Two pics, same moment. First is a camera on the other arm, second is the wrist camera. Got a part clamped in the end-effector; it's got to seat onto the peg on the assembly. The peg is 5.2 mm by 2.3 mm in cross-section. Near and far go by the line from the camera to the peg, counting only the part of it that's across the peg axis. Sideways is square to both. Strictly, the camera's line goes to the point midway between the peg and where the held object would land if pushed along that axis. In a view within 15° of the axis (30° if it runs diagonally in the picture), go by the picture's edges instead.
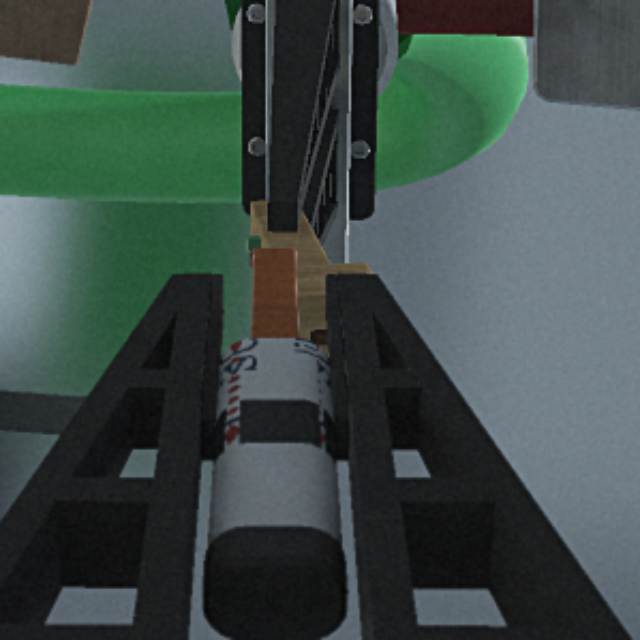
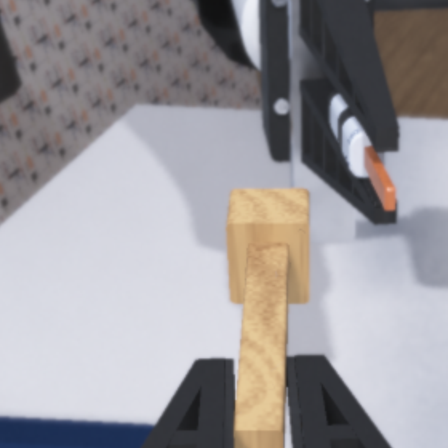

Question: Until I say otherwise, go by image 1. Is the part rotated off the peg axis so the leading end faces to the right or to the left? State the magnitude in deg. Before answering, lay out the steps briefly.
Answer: Leading end at x=328, y=337
30 mm back along its center line: x=295, y=264
If it were straight, that would be at x=321, y=243
The difference has a component of 26.9 px to the left
At about 6.0 px/mm, that's 26.9 / 6.0 = 4.5 mm
Its tail end leans asin(4.5 / 30) = 9° that way, so its leading end points to the right
So: 9° right

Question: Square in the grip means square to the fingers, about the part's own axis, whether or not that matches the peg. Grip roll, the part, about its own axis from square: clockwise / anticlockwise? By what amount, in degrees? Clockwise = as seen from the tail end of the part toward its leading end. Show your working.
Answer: Across its leading end, its midline runs from x=271, y=341 to x=384, y=333
Square in the fingers, that would run from x=271, y=341 to x=384, y=333
So it's rolled about 0°
So: 0°

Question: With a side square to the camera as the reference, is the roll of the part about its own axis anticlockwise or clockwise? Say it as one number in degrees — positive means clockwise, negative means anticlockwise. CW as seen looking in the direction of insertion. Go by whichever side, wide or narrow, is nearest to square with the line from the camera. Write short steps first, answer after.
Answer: Across its leading end, its midline runs from x=271, y=341 to x=384, y=333
Square to the camera, that would run from x=275, y=361 to x=380, y=313
So it's rolled about 22° anticlockwise
So: -22

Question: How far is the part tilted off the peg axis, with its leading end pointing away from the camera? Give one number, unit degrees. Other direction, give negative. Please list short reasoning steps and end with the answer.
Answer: Leading end at x=328, y=337
30 mm back along its center line: x=295, y=264
If it were straight, that would be at x=321, y=243
The difference has a component of 19.1 px further from the camera
At about 5.34 px/mm, that's 19.1 / 5.34 = 3.6 mm
Its tail end leans asin(3.6 / 30) = 7° that way, so its leading end points nearer to the camera
So: -7

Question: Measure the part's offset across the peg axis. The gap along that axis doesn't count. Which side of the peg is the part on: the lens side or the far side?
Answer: the far side
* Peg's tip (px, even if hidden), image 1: x=274, y=254
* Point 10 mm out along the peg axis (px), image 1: x=274, y=218
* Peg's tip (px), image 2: x=390, y=200
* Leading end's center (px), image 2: x=270, y=227
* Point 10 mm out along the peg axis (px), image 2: x=400, y=220
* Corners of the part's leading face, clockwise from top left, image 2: x=229, y=187, x=309, y=187, x=309, y=266, x=233, y=266
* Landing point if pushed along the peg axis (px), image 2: x=258, y=173
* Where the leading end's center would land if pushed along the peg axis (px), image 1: x=335, y=443

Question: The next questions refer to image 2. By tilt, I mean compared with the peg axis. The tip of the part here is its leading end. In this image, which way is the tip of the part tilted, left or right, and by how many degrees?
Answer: Right, 9 degrees

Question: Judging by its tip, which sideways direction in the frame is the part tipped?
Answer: Right
